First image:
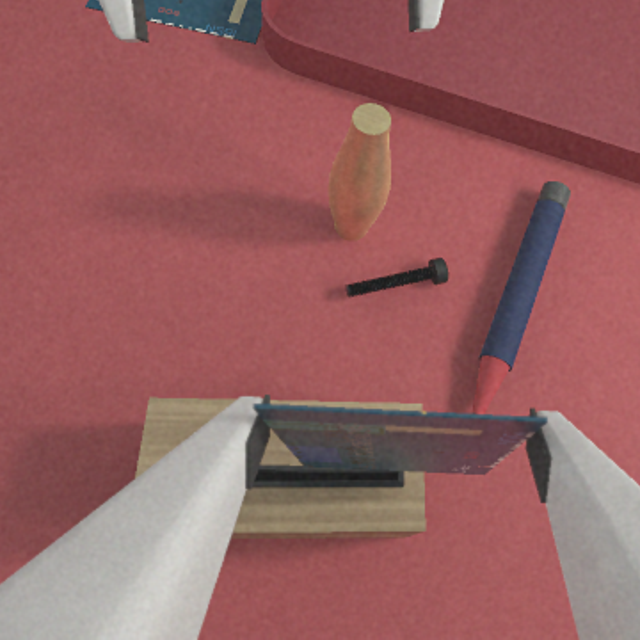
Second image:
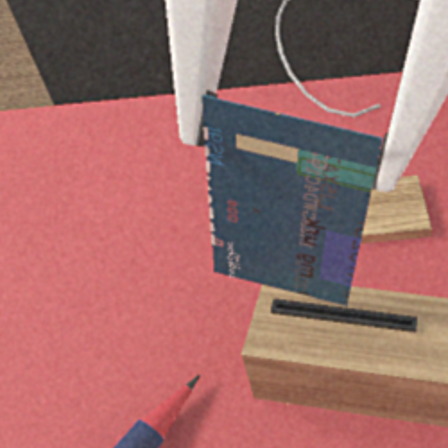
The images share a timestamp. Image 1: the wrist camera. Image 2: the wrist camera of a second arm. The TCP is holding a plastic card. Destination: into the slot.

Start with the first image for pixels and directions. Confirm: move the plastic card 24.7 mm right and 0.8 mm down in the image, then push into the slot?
Not yet. That move goes the wrong way. Tilt the plastic card's tail end 8 degrees right, pivoting on its tip. Turn it 3 degrees counterclockwise, as seen from its tail end. Move the plastic card 24.7 mm left and 0.8 mm down in the image. Then slide it straight in.
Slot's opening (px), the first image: (310, 476)
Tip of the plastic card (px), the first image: (394, 469)
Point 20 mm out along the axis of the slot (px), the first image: (312, 466)
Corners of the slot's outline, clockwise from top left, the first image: (219, 471), (397, 472), (397, 480), (218, 479)
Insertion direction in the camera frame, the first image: [-0.16, 0.48, 0.86]
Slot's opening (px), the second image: (343, 313)
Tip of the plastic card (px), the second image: (280, 288)
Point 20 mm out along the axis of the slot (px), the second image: (342, 284)
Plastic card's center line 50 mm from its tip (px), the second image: (286, 201)
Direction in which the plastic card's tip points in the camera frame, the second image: [-0.11, 0.60, 0.79]
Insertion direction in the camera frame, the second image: [0.02, 0.61, 0.79]
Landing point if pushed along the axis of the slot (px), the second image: (283, 306)
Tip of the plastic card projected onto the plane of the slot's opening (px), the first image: (388, 474)
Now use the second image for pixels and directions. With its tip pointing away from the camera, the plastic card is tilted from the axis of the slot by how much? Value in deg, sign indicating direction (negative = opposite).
1
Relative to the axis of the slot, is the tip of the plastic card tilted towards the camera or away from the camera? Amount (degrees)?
Away, 1 degree
